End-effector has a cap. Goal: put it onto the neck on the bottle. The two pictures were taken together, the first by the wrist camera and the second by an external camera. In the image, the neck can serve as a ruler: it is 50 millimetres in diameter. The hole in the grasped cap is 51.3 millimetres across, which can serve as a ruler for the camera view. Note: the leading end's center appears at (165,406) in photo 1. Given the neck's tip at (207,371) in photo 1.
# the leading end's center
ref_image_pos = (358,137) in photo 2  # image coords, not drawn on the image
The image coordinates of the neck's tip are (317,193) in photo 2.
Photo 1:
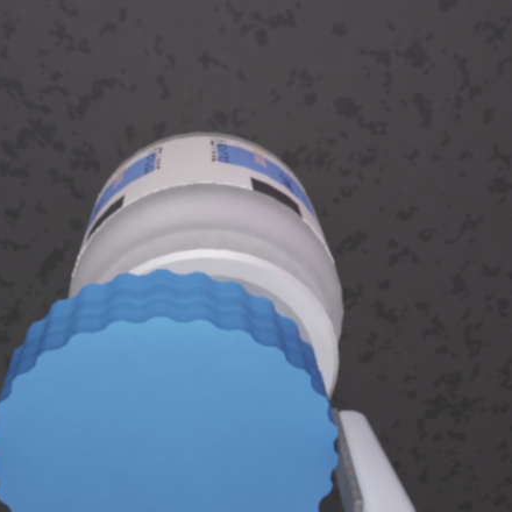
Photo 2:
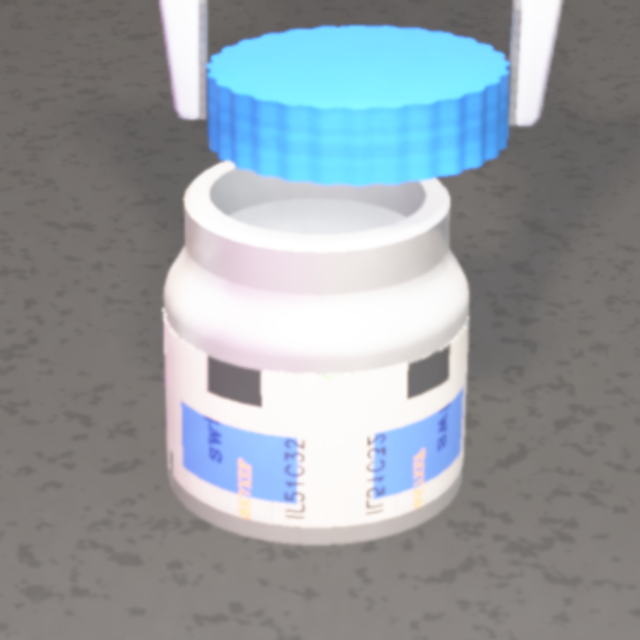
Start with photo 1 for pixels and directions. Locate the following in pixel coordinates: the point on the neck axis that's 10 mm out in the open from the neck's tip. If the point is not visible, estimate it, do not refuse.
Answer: (207,403)
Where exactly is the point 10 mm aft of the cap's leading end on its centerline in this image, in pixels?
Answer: (164,446)
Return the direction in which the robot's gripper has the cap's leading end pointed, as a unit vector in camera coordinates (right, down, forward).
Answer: [-0.03, -0.46, 0.89]
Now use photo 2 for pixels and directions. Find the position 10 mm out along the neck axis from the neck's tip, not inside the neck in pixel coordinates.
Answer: (317,142)
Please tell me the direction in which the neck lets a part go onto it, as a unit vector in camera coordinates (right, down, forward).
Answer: [-0.01, 0.89, 0.46]
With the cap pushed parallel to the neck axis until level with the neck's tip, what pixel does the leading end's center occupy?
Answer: (357,193)
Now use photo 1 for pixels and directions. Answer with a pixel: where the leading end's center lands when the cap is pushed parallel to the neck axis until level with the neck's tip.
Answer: (167,370)
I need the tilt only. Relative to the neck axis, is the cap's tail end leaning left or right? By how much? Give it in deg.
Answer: 1° right
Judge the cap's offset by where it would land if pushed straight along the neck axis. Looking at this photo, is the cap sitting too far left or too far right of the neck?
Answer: It's sitting too far left.
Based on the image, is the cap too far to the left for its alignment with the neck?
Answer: Yes
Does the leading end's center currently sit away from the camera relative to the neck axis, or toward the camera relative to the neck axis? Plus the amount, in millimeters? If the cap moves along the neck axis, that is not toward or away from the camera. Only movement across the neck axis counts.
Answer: 0 mm
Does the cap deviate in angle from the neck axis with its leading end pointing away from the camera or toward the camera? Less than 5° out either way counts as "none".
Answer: none
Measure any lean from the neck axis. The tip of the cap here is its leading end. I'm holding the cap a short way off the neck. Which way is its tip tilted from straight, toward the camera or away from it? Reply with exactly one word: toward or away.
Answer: toward
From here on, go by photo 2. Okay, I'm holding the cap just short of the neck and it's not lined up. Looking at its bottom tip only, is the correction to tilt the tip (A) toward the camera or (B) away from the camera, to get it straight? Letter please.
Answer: B
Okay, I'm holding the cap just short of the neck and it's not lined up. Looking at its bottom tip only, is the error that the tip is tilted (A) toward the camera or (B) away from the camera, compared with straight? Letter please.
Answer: A
